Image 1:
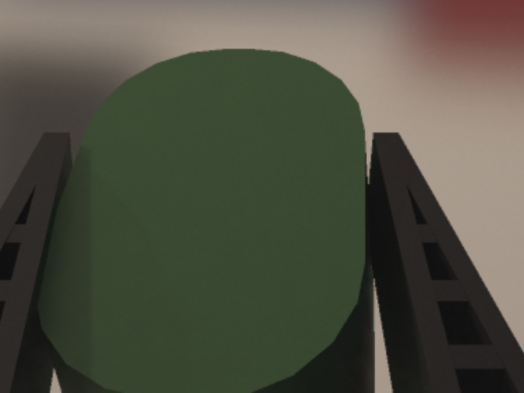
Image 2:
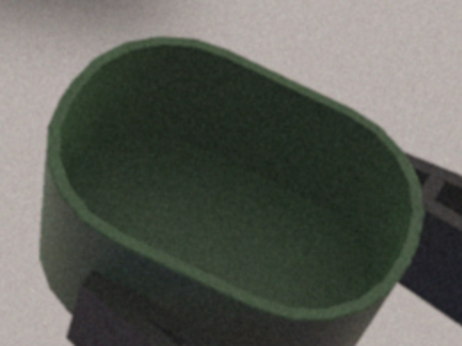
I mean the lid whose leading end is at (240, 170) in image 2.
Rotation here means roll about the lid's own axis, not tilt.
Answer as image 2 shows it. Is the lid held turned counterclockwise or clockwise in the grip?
Counterclockwise
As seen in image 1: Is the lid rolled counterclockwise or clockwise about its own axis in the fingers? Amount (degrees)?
Clockwise, 8°
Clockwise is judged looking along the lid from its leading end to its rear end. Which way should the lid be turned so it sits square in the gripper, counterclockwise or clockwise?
Clockwise
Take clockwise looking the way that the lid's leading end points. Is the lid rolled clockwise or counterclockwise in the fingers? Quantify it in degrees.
Clockwise, 8°
